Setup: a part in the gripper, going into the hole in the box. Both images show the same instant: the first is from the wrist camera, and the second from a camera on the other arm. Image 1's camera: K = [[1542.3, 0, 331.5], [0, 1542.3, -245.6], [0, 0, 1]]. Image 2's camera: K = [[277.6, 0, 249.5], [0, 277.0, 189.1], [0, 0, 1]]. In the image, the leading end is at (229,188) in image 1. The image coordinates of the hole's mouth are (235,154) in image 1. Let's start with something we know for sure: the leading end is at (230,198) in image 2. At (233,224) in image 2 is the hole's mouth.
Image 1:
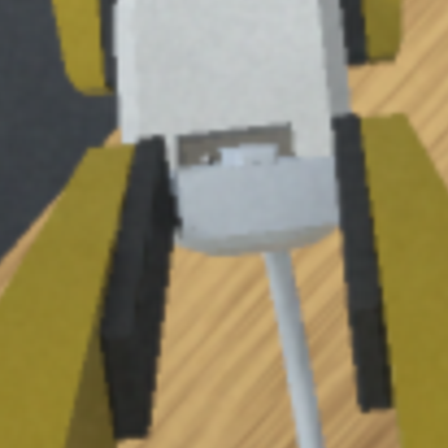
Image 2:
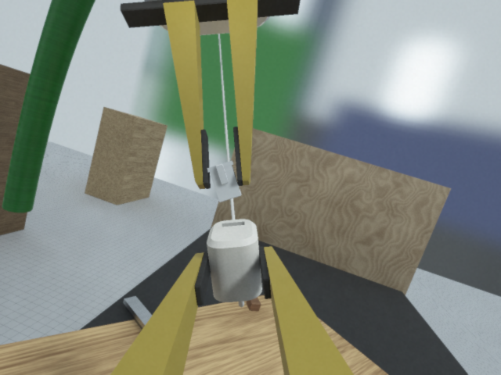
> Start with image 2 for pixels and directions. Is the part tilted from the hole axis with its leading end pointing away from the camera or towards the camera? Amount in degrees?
Towards, 8°

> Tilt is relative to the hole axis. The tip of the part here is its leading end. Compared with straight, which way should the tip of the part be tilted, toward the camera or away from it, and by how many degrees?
Away from the camera, 8°

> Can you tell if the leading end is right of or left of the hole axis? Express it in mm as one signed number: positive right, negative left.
0.2

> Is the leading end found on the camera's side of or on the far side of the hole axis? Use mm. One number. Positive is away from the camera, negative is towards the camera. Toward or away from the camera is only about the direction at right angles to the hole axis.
4.0

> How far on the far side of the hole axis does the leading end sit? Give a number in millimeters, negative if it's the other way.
4.0

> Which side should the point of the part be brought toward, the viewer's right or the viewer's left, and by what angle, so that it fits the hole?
The viewer's left, 12°
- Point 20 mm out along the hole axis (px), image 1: (216,133)
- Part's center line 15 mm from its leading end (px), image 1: (256,196)
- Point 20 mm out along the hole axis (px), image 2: (228,184)
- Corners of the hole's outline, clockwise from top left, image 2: (221,223), (244,221), (244,224), (221,227)
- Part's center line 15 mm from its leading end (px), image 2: (221,169)
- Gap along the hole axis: 11.9 mm
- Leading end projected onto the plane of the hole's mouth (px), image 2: (233,221)
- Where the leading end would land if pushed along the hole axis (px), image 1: (240,197)

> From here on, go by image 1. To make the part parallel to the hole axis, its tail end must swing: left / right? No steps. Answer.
Left
